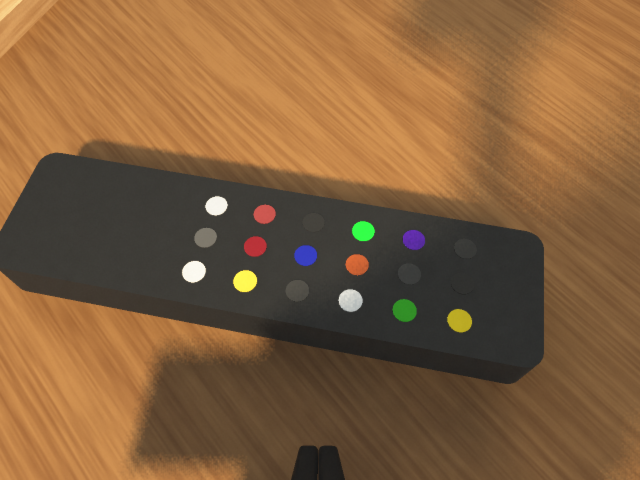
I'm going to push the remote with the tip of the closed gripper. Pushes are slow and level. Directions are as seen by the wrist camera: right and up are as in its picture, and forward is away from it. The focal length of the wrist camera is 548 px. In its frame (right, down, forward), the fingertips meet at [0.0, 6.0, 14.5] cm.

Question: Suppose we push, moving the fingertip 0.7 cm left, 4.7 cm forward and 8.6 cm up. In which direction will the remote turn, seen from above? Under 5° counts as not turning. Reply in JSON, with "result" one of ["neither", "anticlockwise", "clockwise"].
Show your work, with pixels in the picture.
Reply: The push goes from [318, 464] to [299, 164].
In the picture, it goes mostly up.
The center of mass is at [270, 261]. Projected to the push's height, it's at [269, 257].
The push's line passes right of the center of mass.
Pushing up, right of the center of mass, turns it counterclockwise.
Answer: {"result": "anticlockwise"}
